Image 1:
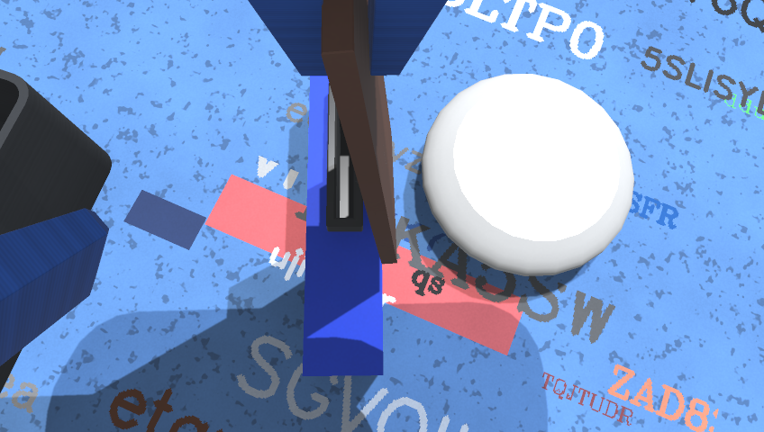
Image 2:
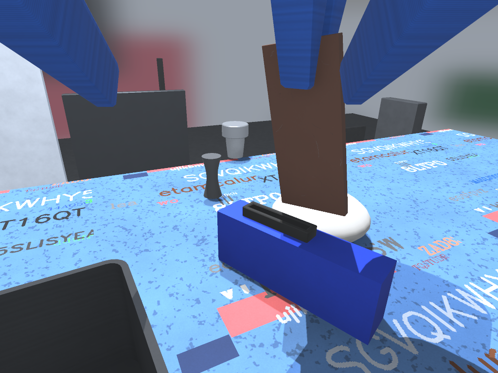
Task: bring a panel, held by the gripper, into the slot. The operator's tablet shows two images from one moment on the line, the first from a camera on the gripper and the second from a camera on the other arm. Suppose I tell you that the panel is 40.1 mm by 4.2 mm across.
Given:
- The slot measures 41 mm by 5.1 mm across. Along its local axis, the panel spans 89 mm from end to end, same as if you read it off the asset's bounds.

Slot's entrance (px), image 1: (345, 151)
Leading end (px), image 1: (386, 196)
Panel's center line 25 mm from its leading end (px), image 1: (379, 154)
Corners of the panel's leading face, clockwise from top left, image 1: (377, 135), (391, 134), (397, 263), (381, 264)
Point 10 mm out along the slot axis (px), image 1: (344, 138)
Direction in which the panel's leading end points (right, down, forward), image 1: [0.08, 0.37, 0.92]
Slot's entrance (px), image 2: (277, 215)
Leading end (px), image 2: (312, 207)
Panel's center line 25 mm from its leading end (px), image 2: (309, 167)
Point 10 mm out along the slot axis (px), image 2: (278, 200)
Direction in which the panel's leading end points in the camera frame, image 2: [0.16, 0.90, 0.40]
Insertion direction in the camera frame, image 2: [-0.01, 0.92, 0.39]
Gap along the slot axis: 6 mm
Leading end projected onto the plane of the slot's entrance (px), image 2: (312, 216)
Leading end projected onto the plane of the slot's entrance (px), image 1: (385, 202)
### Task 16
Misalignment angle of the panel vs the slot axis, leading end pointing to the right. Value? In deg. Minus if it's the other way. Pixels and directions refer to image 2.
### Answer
+9.3
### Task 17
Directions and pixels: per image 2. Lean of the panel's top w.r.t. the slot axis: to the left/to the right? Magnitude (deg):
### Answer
Left, 9.3 deg
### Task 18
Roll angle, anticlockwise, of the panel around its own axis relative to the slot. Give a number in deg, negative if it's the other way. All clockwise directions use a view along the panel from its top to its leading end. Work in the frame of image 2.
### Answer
+1.3
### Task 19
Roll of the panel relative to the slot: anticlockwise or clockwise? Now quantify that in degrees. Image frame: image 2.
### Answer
Anticlockwise, 1.3 deg
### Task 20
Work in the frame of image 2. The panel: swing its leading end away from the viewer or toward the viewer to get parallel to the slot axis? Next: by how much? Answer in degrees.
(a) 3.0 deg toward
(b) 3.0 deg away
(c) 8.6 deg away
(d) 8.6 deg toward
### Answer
a
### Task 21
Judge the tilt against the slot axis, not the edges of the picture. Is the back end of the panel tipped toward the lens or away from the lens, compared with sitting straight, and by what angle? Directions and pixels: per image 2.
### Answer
Toward the lens, 3.0°
